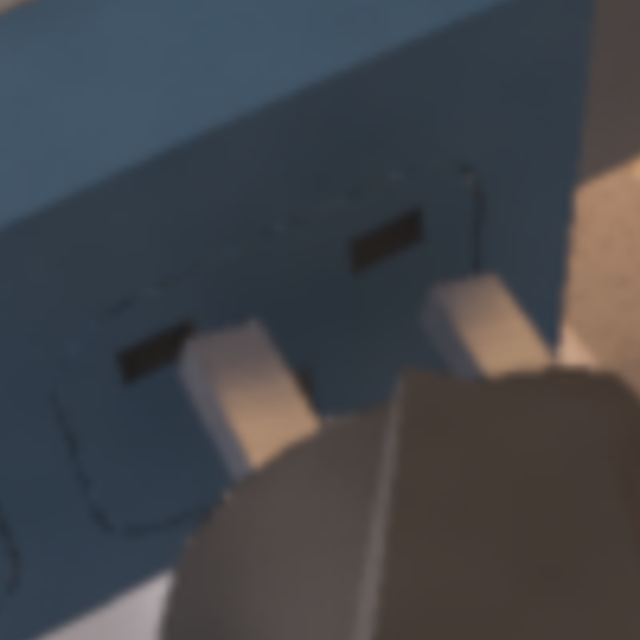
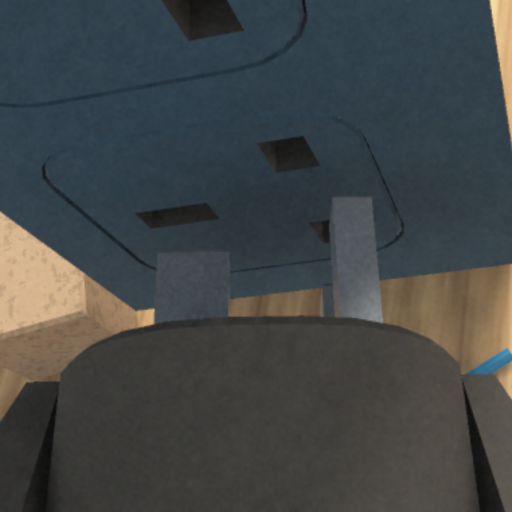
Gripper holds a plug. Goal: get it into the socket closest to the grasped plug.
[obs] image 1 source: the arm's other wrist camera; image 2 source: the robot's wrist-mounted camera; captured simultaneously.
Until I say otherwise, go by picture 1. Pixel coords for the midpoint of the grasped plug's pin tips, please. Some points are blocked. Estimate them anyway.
(316, 392)
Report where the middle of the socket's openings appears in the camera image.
(283, 358)
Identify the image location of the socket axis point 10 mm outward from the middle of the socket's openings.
(339, 440)
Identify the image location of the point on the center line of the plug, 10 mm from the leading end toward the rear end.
(367, 480)
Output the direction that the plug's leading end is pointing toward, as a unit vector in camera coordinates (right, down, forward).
[-0.42, -0.77, 0.47]
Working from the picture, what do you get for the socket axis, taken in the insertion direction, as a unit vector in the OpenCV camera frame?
[-0.49, -0.75, 0.45]
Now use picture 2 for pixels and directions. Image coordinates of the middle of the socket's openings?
(236, 207)
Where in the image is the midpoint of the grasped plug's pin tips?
(259, 254)
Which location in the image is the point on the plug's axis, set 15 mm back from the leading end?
(261, 385)
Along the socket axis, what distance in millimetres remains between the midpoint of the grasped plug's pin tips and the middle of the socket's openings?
6.3 mm
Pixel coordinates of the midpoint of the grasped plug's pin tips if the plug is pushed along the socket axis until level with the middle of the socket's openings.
(258, 204)
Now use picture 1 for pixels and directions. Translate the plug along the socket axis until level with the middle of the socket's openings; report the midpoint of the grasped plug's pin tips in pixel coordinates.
(281, 340)
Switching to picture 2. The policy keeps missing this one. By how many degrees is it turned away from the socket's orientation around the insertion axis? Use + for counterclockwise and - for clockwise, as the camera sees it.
-17°
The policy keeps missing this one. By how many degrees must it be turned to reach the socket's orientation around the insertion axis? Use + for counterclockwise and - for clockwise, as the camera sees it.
17°
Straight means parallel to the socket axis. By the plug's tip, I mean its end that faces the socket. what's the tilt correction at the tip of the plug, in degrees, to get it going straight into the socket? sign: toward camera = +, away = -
+4°
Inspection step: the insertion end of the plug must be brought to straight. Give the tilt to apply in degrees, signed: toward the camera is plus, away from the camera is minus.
4°
